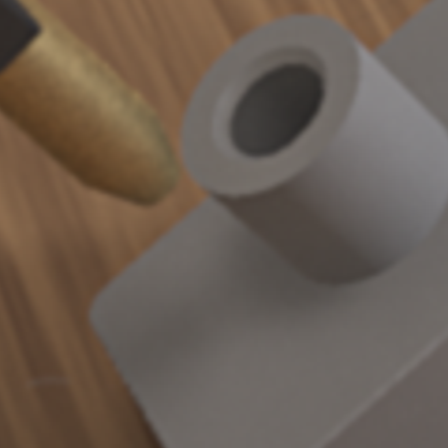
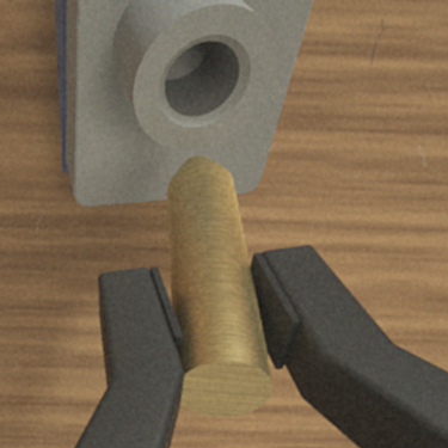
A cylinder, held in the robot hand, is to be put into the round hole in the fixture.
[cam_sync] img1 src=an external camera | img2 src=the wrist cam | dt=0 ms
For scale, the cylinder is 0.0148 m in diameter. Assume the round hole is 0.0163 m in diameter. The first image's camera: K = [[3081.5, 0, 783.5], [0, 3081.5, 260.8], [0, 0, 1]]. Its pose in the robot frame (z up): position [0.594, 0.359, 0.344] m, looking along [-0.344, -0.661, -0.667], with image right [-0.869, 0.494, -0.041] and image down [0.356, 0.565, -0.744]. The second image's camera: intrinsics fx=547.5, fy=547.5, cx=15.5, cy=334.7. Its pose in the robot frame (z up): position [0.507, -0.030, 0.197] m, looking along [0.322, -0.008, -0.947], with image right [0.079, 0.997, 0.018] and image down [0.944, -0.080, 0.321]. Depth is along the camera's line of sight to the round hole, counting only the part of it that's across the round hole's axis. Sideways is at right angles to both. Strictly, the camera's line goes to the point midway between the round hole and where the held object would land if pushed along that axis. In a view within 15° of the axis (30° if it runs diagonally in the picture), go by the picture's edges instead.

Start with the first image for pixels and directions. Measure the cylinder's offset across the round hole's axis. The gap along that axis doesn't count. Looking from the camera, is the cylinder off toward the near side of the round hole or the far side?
Far side

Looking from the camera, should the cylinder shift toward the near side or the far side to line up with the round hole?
Near side

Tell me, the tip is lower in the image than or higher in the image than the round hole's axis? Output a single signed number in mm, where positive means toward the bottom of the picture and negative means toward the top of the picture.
+19

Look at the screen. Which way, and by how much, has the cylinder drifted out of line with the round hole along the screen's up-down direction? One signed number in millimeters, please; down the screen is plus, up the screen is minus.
+19 mm

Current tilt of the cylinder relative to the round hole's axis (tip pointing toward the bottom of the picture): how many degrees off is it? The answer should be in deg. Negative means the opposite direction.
+0.7

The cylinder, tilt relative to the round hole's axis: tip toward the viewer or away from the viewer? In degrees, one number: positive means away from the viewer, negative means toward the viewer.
-12.1

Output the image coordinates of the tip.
[159, 185]

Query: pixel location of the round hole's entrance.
[269, 103]

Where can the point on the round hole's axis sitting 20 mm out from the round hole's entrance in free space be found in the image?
[189, 27]

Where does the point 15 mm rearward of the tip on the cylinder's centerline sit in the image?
[88, 120]

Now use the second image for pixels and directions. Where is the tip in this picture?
[197, 170]

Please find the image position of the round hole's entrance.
[204, 83]

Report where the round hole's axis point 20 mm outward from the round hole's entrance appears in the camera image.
[233, 125]

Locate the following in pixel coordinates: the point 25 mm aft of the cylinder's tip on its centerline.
[205, 234]

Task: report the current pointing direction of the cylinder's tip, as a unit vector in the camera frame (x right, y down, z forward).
[0.16, -0.74, 0.66]

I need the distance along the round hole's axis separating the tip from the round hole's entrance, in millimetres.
3

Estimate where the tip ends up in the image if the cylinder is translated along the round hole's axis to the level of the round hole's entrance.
[194, 164]

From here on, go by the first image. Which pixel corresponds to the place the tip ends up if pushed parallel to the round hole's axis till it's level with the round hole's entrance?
[172, 195]

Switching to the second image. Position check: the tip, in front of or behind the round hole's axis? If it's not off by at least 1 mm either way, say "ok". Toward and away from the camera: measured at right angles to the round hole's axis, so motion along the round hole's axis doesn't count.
Behind

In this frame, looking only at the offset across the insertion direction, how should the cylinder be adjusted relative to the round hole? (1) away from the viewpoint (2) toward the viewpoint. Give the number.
2
